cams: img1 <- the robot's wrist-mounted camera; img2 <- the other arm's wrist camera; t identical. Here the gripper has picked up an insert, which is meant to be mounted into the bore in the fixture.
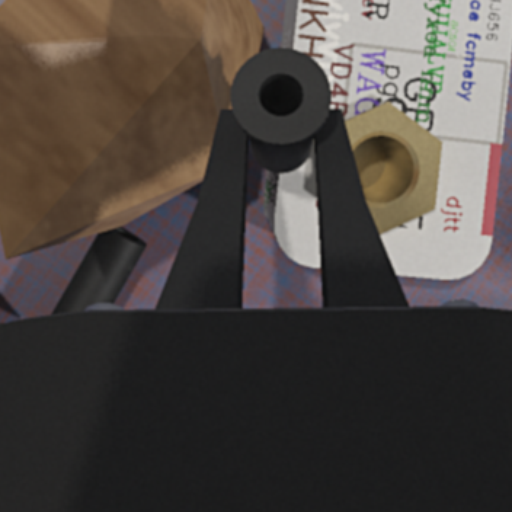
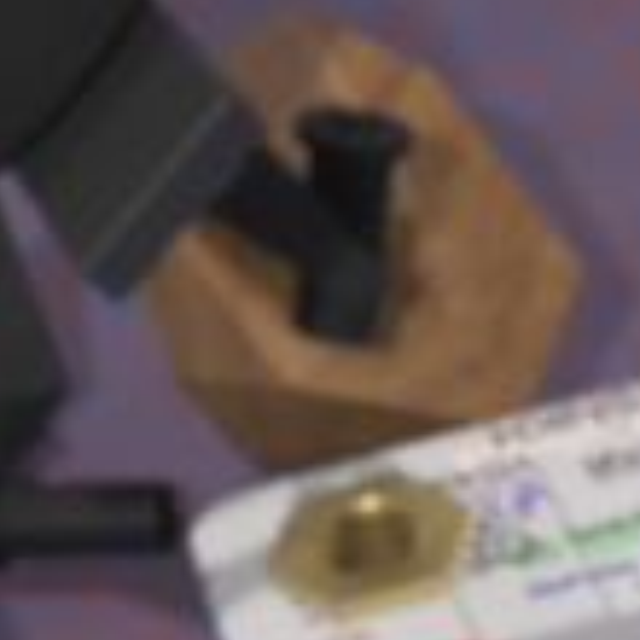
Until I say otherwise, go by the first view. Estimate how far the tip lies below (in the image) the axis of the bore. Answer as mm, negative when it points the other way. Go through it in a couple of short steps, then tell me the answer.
Tip at (281,143), bore at (381,169)
Gap along the axis ≈ 16.2 mm
Pushed straight in, it lands at (273,139)
Its miss has a component of 31.1 px toward the top of the picture
Scale that way ≈ 5.19 px/mm
Offset = 31.1 / 5.19 = 6.0 mm
Answer: -6.0
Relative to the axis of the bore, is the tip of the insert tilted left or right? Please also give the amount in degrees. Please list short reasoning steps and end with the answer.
Tip at (281,143)
20 mm back along its center line: (281,108)
If it were straight, that would be at (293,149)
The difference has a component of 12.0 px left
At about 6.7 px/mm, that's 12.0 / 6.7 = 1.8 mm
Its rear end leans asin(1.8 / 20) = 5° that way, so its tip points right
Answer: right, 5°
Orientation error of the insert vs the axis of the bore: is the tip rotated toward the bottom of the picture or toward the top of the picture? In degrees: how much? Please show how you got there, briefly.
Tip at (281,143)
20 mm back along its center line: (281,108)
If it were straight, that would be at (293,149)
The difference has a component of 41.2 px toward the top of the picture
At about 6.73 px/mm, that's 41.2 / 6.73 = 6.1 mm
Its rear end leans asin(6.1 / 20) = 18° that way, so its tip points toward the bottom of the picture
Answer: down, 18°
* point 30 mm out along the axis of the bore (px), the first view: (422,184)
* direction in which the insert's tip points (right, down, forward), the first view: [-0.01, 0.31, 0.95]
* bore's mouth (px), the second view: (368,535)
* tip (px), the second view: (334,328)
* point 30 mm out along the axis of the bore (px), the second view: (327,333)
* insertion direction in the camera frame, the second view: [0.09, 0.76, 0.65]
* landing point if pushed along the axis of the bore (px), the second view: (355,432)
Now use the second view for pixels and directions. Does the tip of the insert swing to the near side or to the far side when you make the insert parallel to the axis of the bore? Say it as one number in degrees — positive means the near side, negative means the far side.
-9
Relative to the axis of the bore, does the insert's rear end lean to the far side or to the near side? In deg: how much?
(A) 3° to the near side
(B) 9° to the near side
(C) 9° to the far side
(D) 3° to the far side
C
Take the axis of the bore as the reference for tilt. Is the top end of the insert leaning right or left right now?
Right
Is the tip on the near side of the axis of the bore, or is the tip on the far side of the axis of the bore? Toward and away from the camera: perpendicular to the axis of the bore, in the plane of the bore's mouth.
far side
